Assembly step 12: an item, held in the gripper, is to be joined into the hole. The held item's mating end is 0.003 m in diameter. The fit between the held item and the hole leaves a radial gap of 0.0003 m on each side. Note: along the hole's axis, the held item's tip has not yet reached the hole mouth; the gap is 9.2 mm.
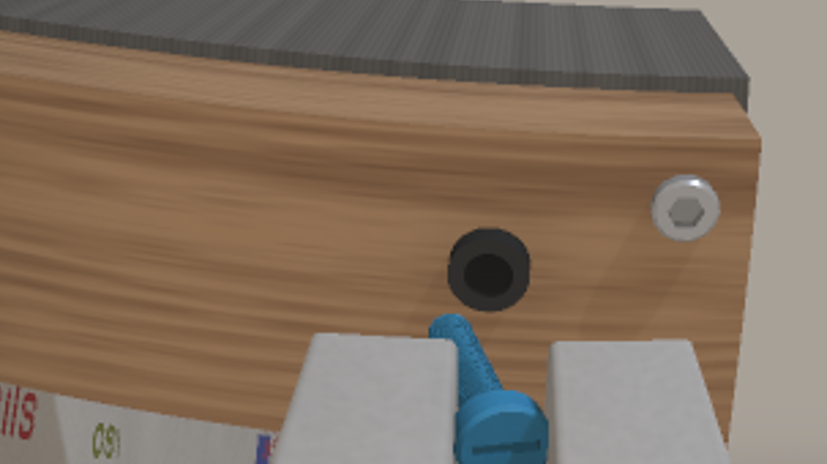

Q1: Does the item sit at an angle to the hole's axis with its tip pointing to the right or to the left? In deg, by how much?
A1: 15 degrees left
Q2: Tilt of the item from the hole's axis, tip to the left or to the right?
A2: left
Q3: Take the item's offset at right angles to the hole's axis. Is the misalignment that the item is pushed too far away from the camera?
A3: Yes
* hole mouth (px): (488, 276)
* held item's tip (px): (449, 331)
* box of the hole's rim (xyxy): [463, 253, 513, 297]
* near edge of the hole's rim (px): (491, 254)
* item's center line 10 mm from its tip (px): (482, 400)
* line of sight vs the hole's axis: 23 degrees
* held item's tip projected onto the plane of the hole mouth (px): (457, 279)
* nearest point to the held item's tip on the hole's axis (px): (483, 327)
